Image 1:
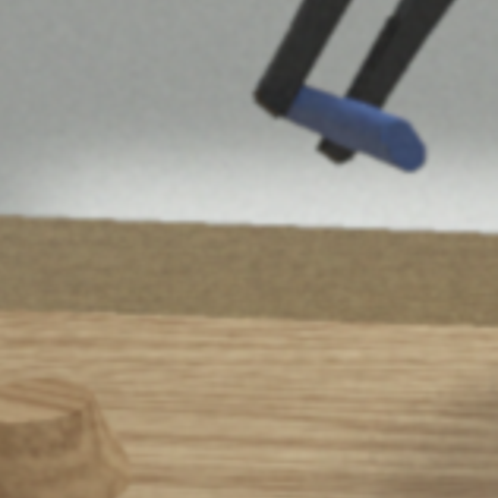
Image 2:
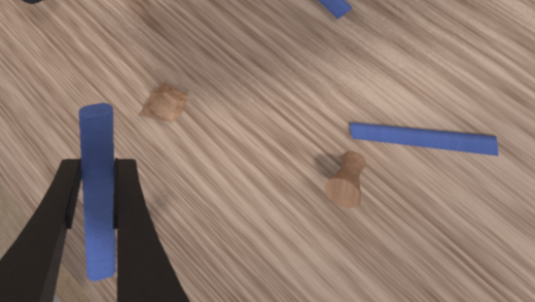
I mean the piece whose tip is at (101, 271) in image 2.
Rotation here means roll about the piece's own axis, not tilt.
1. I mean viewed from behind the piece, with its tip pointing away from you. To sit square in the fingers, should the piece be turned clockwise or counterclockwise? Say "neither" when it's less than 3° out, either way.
Clockwise
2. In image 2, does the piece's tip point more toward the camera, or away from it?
Away
